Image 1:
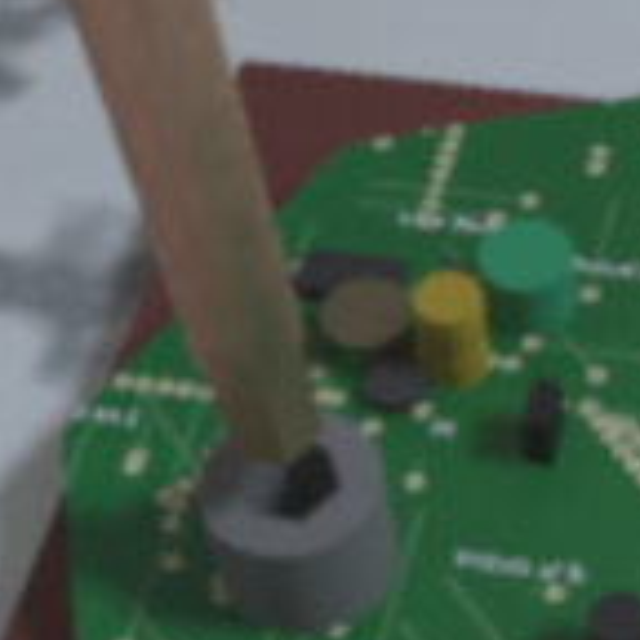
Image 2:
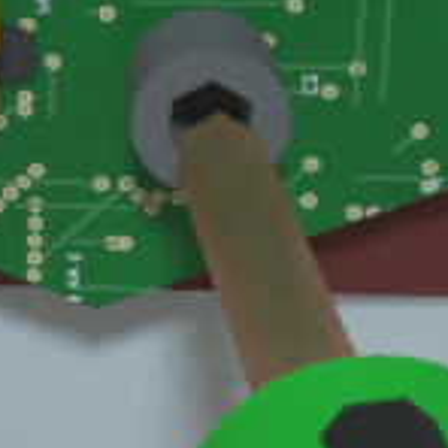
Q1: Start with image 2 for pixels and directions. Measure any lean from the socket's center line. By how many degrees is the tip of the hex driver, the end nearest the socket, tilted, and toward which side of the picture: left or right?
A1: 4° to the left
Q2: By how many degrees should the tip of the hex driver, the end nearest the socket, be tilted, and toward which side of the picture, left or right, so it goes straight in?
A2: 4° to the right
